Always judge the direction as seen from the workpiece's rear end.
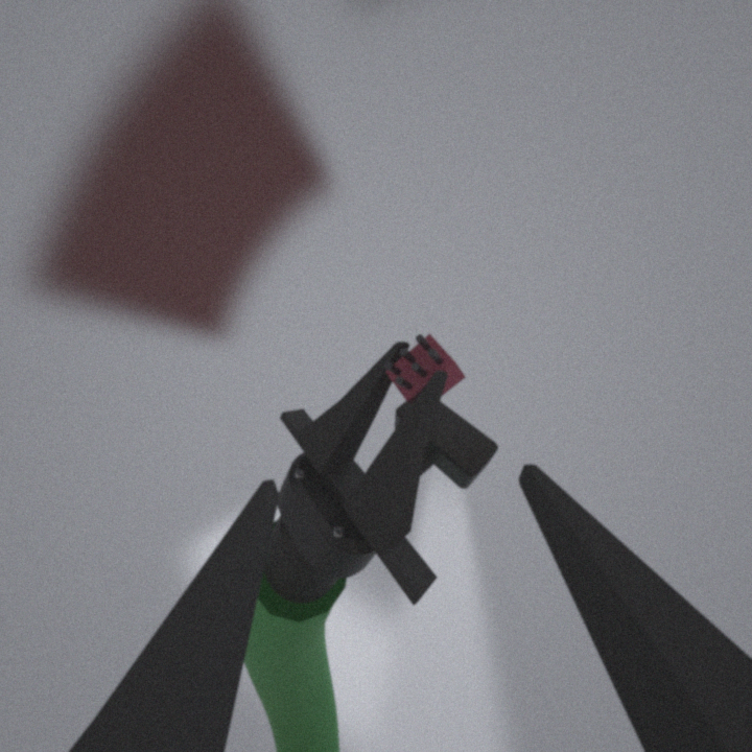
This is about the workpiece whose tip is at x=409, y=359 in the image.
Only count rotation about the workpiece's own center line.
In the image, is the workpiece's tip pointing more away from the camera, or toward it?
Toward

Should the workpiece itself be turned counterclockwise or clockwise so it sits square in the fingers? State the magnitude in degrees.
Clockwise, 11°
